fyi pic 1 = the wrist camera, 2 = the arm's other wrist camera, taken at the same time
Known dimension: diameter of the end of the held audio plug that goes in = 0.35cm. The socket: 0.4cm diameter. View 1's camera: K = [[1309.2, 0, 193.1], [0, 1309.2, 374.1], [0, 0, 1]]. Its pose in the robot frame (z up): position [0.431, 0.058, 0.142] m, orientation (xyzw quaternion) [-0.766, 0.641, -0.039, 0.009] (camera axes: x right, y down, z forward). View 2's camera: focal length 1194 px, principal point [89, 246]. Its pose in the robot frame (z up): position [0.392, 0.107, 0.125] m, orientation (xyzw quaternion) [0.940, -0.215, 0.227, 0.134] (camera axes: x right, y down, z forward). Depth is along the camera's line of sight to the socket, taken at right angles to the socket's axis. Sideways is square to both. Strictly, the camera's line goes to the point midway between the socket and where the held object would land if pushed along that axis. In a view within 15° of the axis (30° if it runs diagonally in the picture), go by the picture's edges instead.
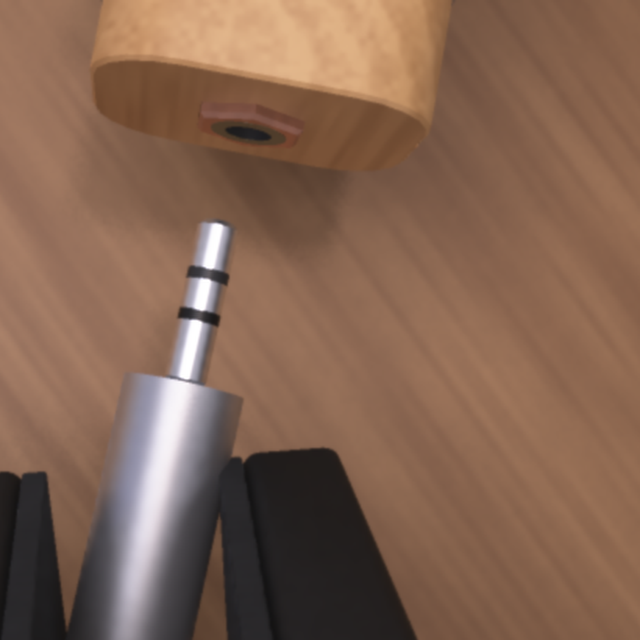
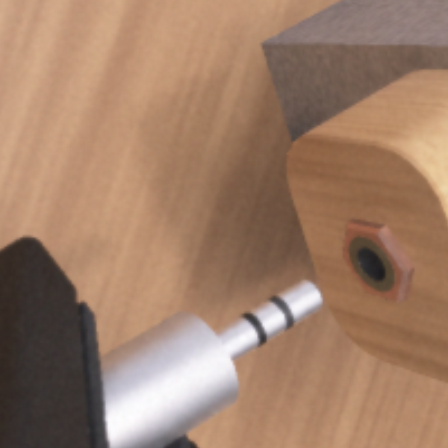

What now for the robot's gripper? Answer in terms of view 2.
Shift the held audio plug 1 mm toward the bottom of the picture and 1 mm away from the viewer. Then guide it straight in.
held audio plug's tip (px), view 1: [219, 222]
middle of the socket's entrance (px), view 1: [248, 133]
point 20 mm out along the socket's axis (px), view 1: [207, 366]
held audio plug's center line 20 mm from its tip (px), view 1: [168, 456]
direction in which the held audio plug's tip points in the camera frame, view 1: [0.21, -0.97, 0.07]
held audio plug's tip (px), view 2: [313, 292]
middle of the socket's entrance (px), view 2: [371, 264]
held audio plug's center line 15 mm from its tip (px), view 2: [196, 363]
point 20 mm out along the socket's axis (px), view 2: [223, 361]
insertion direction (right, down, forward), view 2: [0.80, -0.46, 0.37]
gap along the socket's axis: 8 mm
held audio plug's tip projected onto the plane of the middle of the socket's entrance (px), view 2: [371, 255]
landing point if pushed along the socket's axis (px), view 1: [236, 129]
